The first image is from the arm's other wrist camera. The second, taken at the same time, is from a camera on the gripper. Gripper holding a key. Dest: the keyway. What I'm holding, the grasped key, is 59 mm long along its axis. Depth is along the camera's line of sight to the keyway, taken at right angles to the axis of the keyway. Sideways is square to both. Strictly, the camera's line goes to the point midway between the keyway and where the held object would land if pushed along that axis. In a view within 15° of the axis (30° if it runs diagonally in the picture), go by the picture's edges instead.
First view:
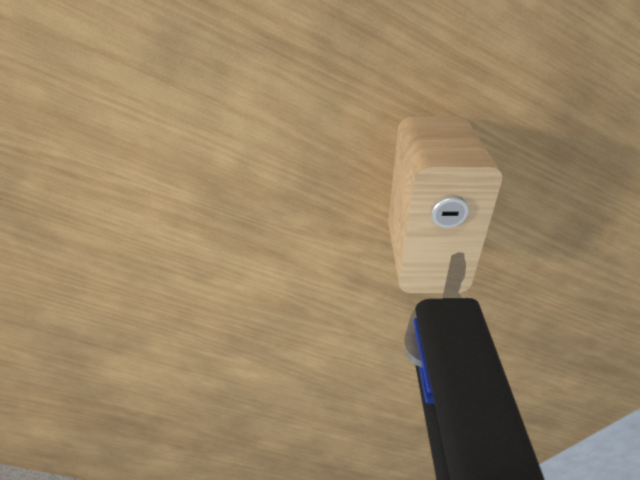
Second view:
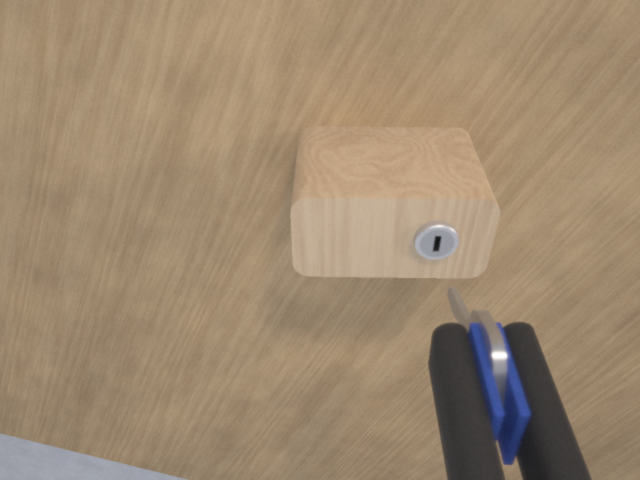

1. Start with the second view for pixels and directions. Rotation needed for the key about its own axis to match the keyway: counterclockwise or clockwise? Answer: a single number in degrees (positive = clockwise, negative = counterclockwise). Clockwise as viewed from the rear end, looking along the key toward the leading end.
2

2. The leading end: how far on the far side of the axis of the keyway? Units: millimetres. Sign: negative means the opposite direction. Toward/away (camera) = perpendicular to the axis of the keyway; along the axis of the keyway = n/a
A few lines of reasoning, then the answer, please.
The second view: leading end at (450, 293), keyway at (437, 243)
The first view: leading end at (461, 254), keyway at (450, 213)
Let g be the gap along the axis, d the offset away from the second view's camera, and s the offset to the right in the second view
s ≈ 0.6 mm
In the second view it looks 17.5 mm out along the axis: 0.64 g + 0.77 d = 17.5
In the first view it looks -1.8 mm across the axis (right is positive): 0.99 d + 0.15 s = -1.8
Solving: g = 29.6 mm, d = -1.9 mm
Answer: -1.9

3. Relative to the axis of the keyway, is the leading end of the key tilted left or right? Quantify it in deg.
Left, 5°

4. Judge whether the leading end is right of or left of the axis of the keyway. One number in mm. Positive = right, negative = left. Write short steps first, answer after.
Leading end at (450, 293), keyway at (437, 243)
Gap along the axis ≈ 29.5 mm
Pushed straight in, it lands at (437, 239)
Its miss has a component of 1.6 px right
Scale that way ≈ 2.65 px/mm
Offset = 1.6 / 2.65 = 0.6 mm
Answer: 0.6

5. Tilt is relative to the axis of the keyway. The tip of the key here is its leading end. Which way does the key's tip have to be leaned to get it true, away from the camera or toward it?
Toward

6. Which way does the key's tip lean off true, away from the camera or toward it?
Away
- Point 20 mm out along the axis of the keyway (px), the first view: (460, 240)
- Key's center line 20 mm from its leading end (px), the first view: (455, 286)
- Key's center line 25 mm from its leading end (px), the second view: (467, 327)
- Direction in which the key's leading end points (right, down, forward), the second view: [0.03, -0.32, 0.95]
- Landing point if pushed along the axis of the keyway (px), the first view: (446, 213)

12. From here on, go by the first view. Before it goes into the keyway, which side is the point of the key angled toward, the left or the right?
It's angled toward the right.

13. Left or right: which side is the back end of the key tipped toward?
Left
